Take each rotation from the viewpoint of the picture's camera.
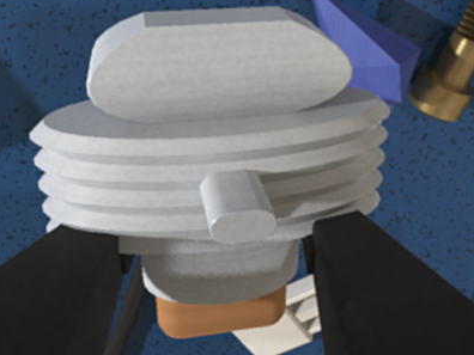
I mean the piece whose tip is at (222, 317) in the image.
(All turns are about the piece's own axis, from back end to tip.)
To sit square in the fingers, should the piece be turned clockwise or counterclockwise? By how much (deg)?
11° clockwise
